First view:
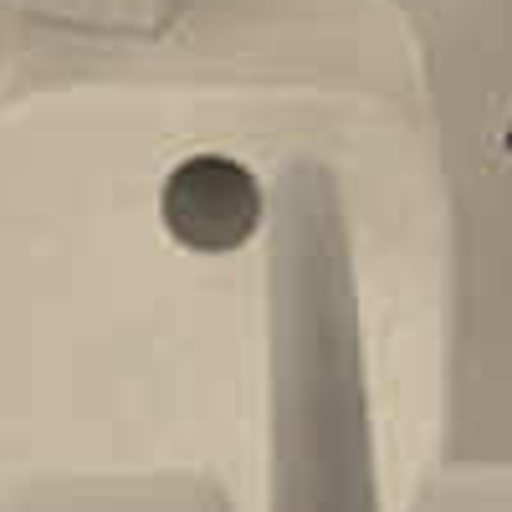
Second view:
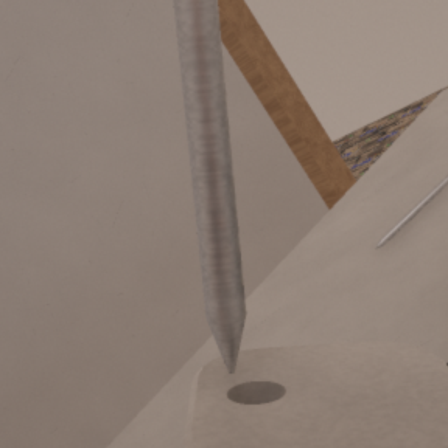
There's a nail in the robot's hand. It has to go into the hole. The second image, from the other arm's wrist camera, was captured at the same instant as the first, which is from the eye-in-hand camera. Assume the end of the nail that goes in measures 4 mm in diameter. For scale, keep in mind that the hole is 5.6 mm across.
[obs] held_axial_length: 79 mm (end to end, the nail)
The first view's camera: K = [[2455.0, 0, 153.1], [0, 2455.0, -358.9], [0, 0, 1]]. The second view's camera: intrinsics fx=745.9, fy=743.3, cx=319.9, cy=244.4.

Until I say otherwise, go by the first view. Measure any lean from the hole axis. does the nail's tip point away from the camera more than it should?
yes
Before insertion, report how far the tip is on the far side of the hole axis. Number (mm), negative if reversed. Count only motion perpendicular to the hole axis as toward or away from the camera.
-2.5
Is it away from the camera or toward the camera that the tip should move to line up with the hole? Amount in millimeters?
Away, 2.5 mm
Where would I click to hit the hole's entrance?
(211, 204)
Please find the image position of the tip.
(305, 164)
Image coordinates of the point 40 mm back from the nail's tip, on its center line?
(321, 461)
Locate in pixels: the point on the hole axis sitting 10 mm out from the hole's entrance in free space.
(206, 271)
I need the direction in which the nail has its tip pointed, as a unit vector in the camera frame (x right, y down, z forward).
[0.05, -0.07, 1.00]
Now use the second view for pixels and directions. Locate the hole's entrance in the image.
(256, 392)
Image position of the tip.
(231, 372)
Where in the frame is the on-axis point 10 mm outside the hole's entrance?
(251, 290)
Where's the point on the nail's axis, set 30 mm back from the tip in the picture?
(202, 69)
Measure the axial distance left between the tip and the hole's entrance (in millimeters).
0.2 mm
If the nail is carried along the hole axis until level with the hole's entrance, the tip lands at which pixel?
(231, 374)
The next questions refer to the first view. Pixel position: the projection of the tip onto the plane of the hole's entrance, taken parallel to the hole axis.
(305, 163)
